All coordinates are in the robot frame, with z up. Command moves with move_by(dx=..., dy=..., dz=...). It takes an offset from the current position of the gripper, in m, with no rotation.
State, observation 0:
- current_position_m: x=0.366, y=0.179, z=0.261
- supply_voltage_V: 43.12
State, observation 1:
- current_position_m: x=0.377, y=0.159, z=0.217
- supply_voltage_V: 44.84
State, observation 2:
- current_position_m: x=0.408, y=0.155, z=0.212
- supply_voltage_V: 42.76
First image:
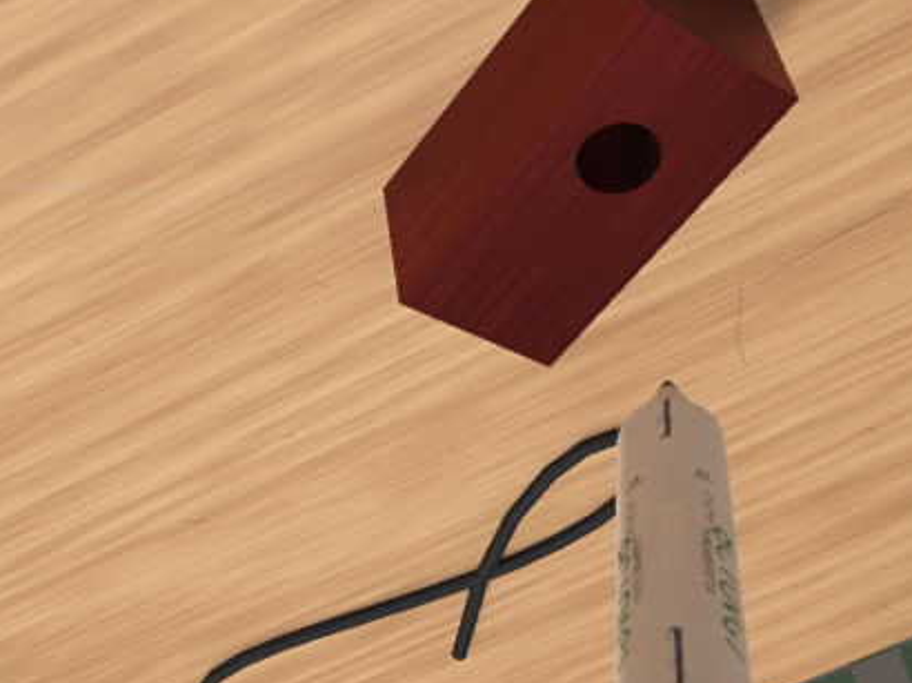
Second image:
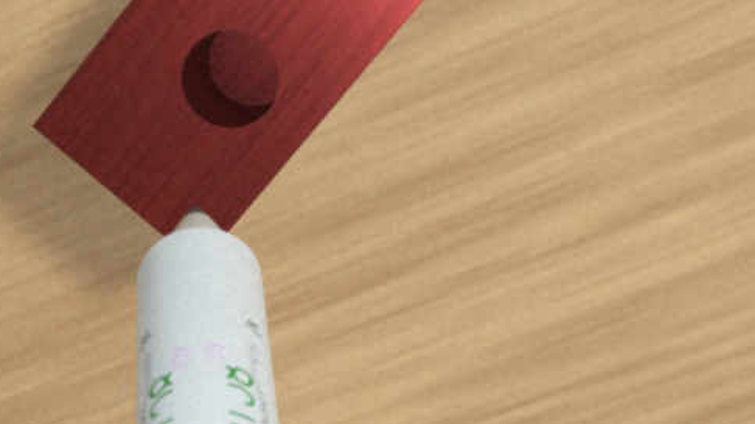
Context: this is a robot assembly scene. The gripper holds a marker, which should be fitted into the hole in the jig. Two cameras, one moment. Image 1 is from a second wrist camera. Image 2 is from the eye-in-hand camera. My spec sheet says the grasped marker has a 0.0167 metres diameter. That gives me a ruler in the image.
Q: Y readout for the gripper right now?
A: 0.155 m

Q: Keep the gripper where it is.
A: move_by(dx=0.000, dy=0.000, dz=0.000)
